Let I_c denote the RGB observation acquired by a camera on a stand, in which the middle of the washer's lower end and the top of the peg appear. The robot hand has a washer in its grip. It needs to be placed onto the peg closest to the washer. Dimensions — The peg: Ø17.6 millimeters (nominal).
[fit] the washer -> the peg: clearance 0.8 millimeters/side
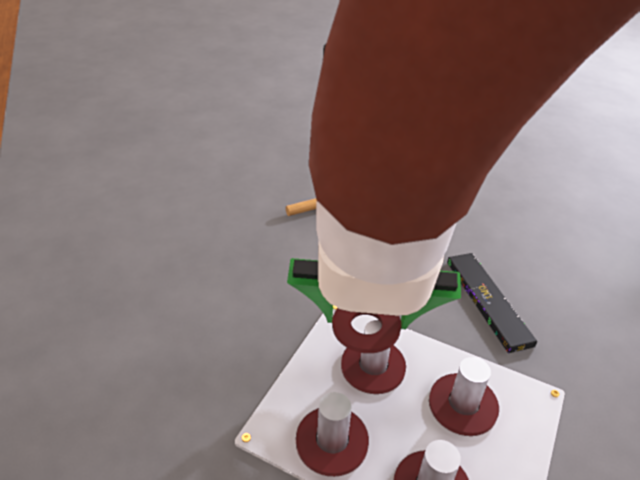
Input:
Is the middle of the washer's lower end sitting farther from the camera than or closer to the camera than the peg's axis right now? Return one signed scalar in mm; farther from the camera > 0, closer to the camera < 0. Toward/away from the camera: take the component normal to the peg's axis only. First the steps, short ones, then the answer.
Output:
Lower end at [366, 326], peg at [378, 330]
Gap along the axis ≈ 0.7 mm
Pushed straight on, it lands at [366, 327]
Its miss has a component of 1.4 px farther from the camera
Scale that way ≈ 1.23 px/mm
Offset = 1.4 / 1.23 = 1.1 mm
So: 1.1
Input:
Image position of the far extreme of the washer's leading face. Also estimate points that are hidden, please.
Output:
[370, 302]
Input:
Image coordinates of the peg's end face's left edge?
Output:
[364, 328]
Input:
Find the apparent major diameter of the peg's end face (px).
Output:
29
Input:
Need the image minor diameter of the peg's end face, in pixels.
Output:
22
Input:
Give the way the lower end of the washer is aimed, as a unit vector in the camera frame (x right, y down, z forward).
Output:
[-0.01, 0.77, 0.64]
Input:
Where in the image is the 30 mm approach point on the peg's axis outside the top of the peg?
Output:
[383, 296]
